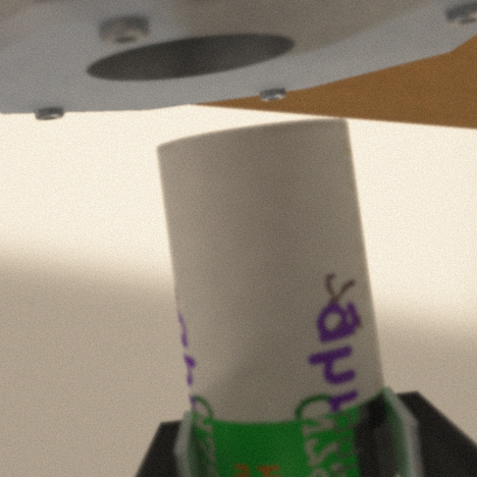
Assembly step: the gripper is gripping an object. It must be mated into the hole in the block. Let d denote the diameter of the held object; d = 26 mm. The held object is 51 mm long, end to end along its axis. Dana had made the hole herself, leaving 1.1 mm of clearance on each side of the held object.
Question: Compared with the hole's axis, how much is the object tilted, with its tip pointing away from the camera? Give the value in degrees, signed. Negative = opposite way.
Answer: 0

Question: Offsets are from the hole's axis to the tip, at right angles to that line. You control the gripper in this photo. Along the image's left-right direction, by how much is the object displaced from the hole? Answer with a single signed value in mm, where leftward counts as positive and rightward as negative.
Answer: -6.7 mm
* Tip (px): (250, 133)
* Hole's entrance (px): (191, 59)
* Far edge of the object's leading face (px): (248, 139)
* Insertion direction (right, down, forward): [-0.13, -0.99, 0.03]
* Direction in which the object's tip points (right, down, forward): [-0.13, -0.99, 0.03]
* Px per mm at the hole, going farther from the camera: 1.4
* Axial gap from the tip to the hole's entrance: 10.8 mm
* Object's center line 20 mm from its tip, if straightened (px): (270, 279)
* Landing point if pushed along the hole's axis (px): (240, 54)
